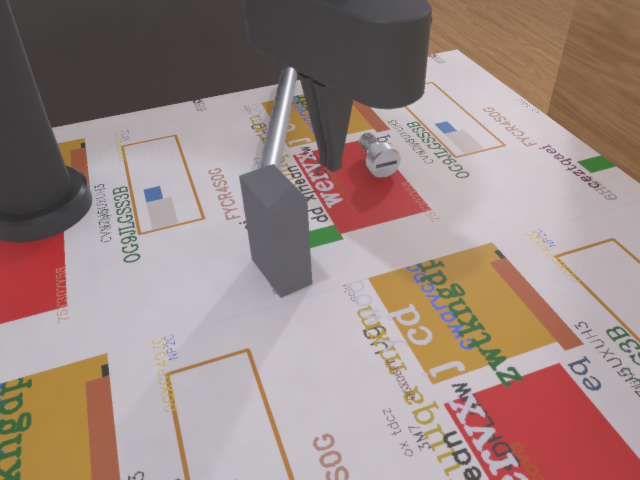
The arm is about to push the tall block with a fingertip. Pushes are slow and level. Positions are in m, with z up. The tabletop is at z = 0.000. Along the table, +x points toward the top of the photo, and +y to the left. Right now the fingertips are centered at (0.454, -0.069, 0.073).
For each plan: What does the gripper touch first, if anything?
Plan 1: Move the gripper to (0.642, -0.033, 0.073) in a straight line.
Nothing
